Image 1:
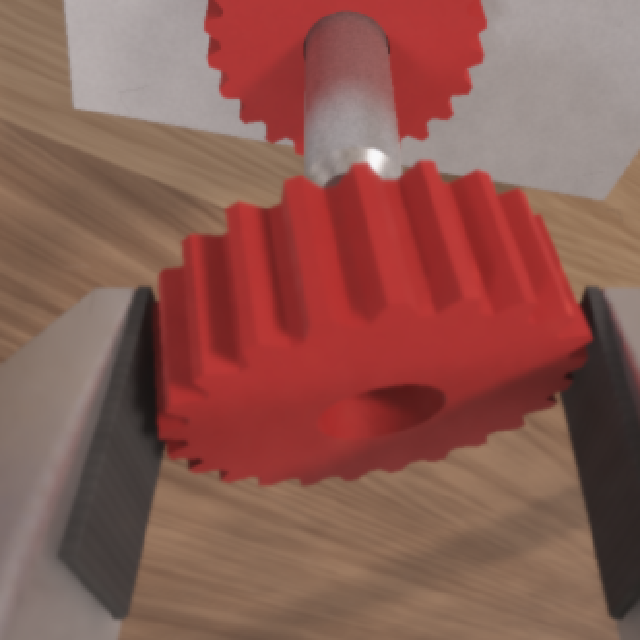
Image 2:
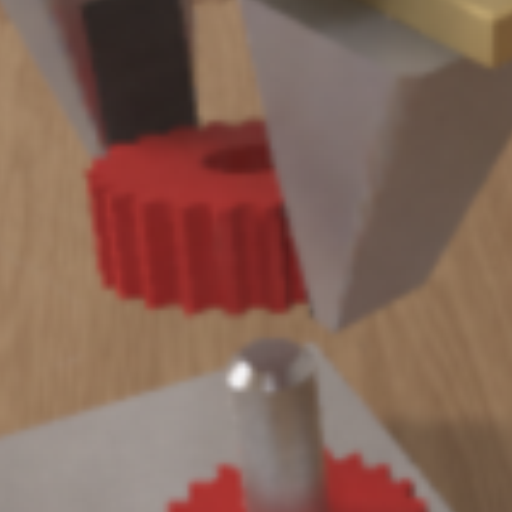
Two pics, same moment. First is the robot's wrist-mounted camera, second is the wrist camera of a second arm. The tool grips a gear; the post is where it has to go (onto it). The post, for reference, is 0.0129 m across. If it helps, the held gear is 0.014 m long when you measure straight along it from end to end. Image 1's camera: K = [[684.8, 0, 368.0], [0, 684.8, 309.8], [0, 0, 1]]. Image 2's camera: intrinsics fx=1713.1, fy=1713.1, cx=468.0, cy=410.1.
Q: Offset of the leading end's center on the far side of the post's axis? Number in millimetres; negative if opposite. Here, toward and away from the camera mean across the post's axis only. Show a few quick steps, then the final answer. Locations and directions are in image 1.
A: Image 1: leading end at (356, 296), post at (354, 198)
Image 2: leading end at (259, 259), post at (269, 354)
Let g be the gap along the axis, d the offset away from image 1's camera, and s the offset to the right in image 1
s ≈ -0.4 mm
In image 1 it looks 11.0 mm out along the axis: 0.68 g + 0.73 d = 11.0
In image 2 it looks 0.3 mm across the axis (right is positive): 0.83 d - 0.56 s = 0.3
Solving: g = 16.1 mm, d = 0.1 mm
Final answer: 0.1

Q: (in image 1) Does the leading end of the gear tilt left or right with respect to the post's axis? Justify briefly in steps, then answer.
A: Leading end at (356, 296)
10 mm back along its center line: (374, 376)
If it were straight, that would be at (359, 371)
The difference has a component of 14.0 px right
At about 9.51 px/mm, that's 14.0 / 9.51 = 1.5 mm
Its rear end leans asin(1.5 / 10) = 9° that way, so its leading end points left
Final answer: Left

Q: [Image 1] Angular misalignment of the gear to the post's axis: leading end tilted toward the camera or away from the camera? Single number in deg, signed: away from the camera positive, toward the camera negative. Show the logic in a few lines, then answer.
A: If it were straight, the gear would be seen about 51° from end-on
It's seen about 59° from end-on
Its rear end leans 59 - 51 = 8° away from the camera, so its leading end points toward the camera
Final answer: -8

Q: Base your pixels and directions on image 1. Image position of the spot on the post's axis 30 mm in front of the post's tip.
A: (365, 403)

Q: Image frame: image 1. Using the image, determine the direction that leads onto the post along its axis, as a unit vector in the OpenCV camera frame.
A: [-0.05, -0.79, 0.61]

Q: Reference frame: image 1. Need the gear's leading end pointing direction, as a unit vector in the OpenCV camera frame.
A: [-0.20, -0.85, 0.49]

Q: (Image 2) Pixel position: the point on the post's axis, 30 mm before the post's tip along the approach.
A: (246, 169)

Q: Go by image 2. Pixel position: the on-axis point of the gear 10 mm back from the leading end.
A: (253, 189)

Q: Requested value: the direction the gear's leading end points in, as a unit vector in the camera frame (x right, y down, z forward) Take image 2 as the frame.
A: [0.03, 0.91, 0.41]

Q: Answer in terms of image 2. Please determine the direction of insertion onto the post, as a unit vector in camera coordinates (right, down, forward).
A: [0.03, 0.81, 0.59]

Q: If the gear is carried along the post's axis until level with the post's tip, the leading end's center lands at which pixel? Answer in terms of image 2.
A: (271, 355)

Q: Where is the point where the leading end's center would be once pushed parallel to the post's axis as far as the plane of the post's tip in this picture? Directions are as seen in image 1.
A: (351, 199)

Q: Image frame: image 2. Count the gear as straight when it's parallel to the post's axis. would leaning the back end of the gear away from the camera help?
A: no

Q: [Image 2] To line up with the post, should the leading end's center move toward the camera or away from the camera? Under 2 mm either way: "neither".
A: neither
